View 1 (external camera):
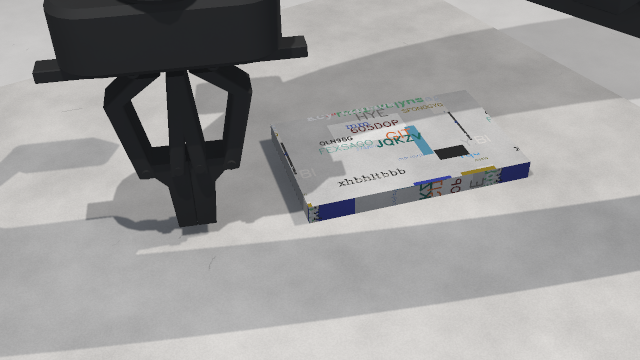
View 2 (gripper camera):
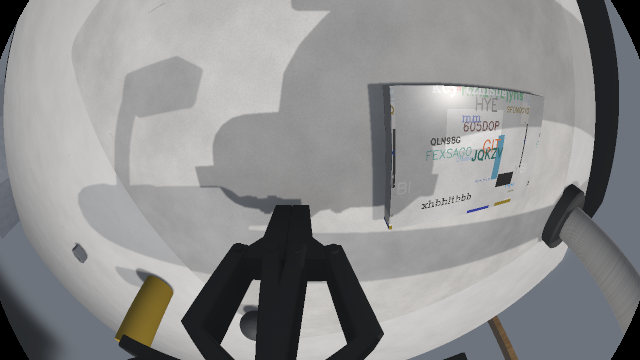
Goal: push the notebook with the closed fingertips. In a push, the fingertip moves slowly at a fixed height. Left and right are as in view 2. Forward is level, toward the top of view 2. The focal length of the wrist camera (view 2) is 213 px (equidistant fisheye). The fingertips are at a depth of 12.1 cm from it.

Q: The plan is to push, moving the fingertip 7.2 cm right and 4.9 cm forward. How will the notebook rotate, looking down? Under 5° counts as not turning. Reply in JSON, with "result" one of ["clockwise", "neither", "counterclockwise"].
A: {"result": "clockwise"}

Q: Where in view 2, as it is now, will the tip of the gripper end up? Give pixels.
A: [428, 135]

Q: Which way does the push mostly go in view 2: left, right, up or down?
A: right

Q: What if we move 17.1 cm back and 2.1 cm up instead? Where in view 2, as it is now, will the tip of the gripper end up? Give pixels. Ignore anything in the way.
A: [306, 348]

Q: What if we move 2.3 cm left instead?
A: [255, 215]

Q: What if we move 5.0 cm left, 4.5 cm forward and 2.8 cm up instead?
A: [167, 167]

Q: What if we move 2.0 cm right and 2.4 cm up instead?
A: [331, 245]

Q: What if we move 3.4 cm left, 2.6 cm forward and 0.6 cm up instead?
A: [225, 181]

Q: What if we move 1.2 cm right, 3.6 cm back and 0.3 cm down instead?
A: [314, 254]
